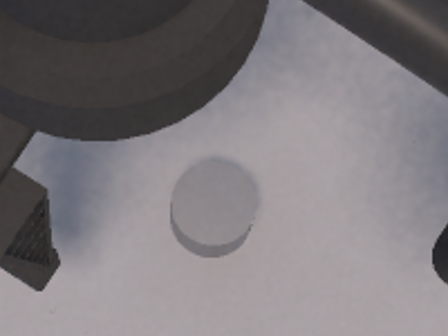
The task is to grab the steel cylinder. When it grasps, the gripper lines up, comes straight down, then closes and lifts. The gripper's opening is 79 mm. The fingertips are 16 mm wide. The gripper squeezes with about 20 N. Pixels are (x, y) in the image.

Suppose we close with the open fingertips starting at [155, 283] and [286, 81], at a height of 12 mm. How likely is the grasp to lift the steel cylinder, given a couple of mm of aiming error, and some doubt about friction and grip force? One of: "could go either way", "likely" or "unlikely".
likely
